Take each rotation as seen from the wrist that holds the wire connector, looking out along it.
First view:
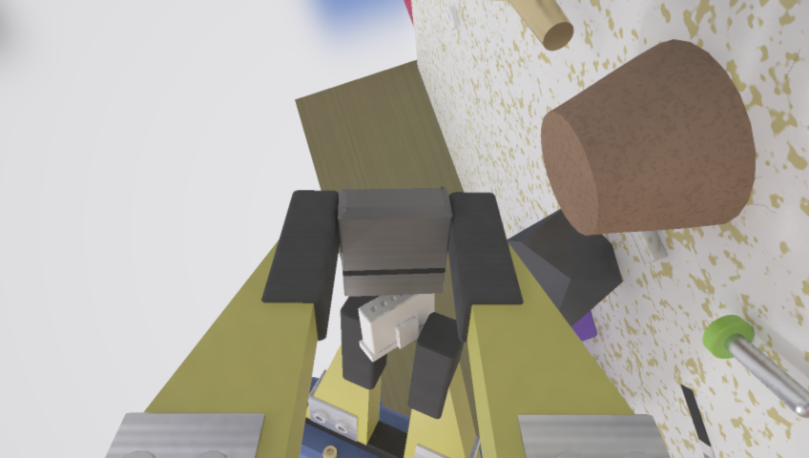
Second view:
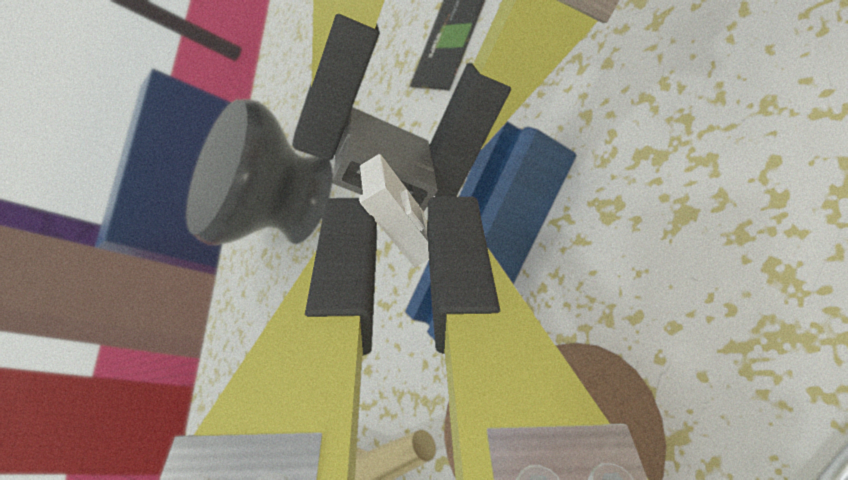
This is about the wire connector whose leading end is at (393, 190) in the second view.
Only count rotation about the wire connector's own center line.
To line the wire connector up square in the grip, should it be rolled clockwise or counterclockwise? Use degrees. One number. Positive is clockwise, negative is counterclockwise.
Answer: 31
